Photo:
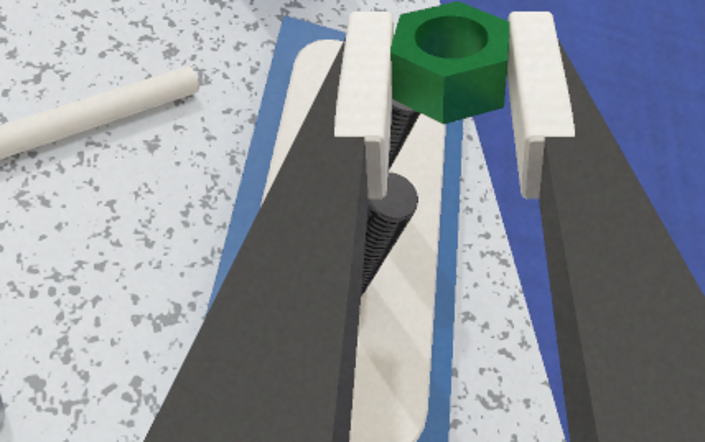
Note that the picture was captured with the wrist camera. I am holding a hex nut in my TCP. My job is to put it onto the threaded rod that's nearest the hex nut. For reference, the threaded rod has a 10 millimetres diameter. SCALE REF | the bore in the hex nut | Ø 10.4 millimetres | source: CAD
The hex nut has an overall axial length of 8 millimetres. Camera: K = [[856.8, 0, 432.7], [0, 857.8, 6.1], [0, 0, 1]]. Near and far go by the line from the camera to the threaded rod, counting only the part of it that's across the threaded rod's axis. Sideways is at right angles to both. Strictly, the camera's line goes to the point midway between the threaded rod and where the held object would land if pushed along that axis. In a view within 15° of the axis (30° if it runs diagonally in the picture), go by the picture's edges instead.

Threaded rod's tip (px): (393, 194)
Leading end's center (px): (450, 84)
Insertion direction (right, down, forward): [-0.32, 0.66, 0.68]
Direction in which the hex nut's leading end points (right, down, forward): [0.00, 0.84, 0.55]
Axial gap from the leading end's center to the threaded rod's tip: 37.7 mm
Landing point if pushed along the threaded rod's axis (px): (378, 212)
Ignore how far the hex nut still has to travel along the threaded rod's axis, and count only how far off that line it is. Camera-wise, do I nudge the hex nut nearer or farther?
farther
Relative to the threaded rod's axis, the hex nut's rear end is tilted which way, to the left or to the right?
Left
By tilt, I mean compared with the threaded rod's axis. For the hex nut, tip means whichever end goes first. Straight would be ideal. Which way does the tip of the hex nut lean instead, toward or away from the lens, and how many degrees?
Toward the lens, 5°
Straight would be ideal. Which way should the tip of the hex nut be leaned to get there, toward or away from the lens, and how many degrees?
Away from the lens, 5°
